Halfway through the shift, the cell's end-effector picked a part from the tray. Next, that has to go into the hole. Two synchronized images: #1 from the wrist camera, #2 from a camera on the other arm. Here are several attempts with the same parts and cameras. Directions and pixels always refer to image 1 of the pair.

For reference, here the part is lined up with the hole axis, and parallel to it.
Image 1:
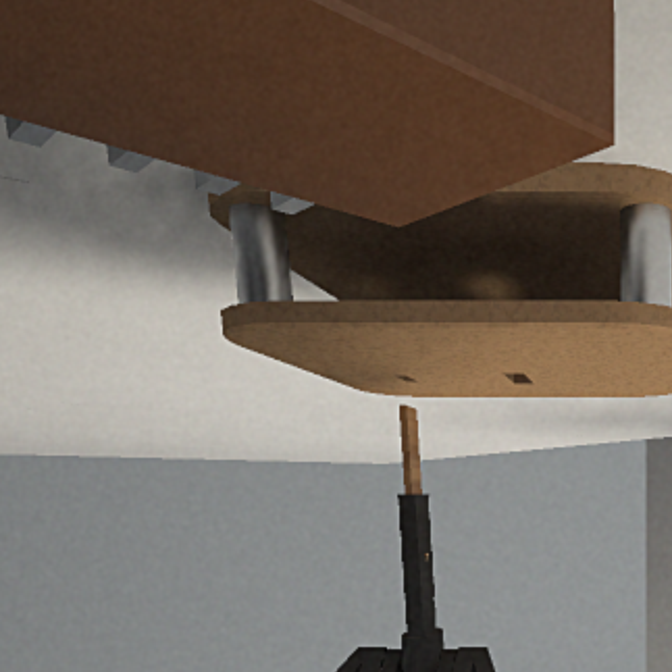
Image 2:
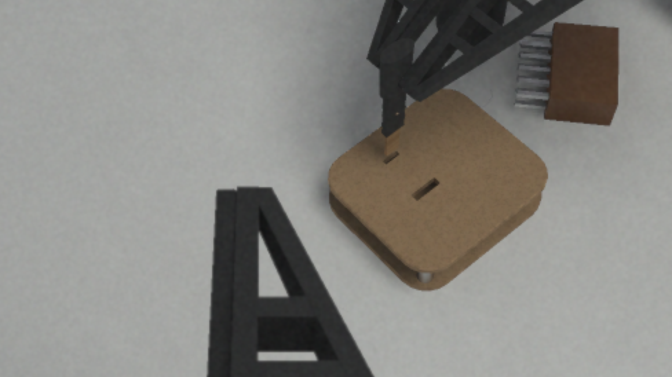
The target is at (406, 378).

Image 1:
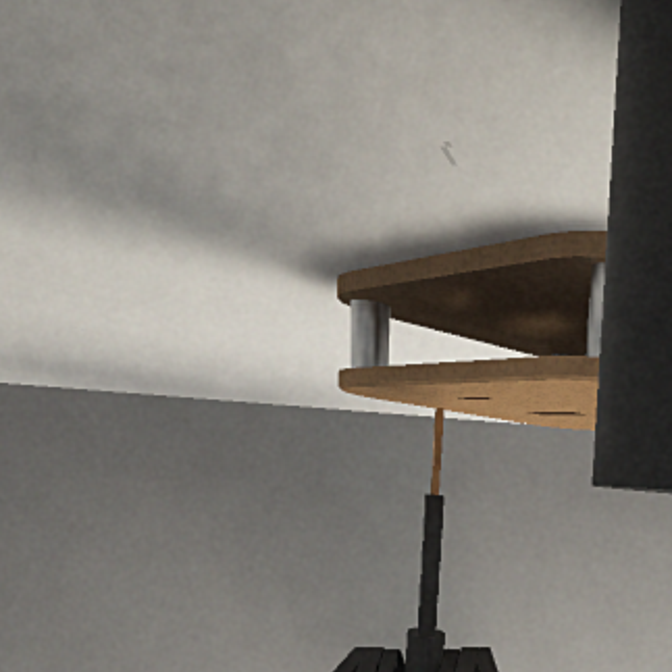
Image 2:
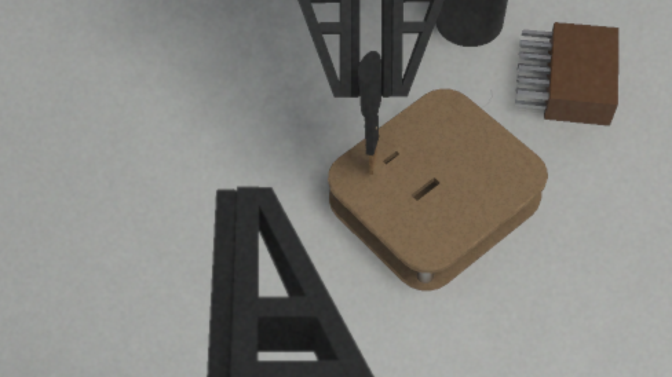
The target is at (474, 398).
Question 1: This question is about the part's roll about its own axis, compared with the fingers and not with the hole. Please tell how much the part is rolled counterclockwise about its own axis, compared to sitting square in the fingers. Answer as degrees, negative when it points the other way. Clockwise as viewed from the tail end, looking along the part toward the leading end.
-17
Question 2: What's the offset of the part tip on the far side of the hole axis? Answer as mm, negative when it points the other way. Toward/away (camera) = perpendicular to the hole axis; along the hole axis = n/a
6
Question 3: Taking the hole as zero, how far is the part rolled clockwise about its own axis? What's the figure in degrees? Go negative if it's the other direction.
-35
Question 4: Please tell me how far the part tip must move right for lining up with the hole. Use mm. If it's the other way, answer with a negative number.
5
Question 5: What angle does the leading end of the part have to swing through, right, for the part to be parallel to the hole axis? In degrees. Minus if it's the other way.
-2
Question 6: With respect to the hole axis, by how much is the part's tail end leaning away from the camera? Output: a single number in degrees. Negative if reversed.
-2
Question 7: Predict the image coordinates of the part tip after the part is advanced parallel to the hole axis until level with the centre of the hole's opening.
(439, 398)

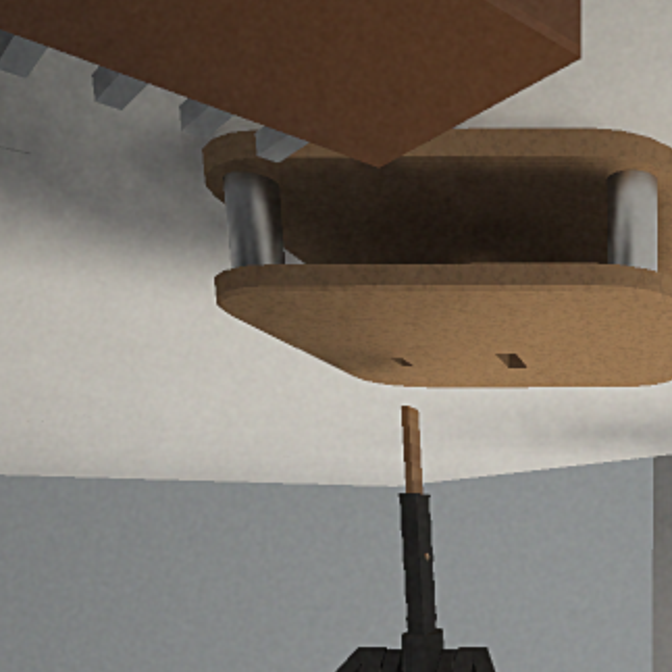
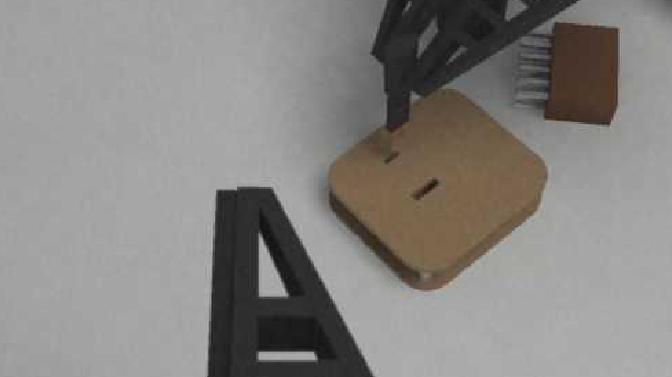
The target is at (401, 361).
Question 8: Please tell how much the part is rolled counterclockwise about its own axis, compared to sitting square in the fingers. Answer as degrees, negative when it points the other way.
0
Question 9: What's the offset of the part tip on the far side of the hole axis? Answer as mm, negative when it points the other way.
-1
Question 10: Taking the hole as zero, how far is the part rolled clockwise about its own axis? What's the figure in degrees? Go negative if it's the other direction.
1
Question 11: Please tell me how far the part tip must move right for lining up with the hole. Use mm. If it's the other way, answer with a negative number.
-1
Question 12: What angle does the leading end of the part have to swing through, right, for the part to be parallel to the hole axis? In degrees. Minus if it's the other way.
0
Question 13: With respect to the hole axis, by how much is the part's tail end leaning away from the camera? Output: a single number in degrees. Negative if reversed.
1
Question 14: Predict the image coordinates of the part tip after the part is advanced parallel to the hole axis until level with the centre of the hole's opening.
(407, 360)
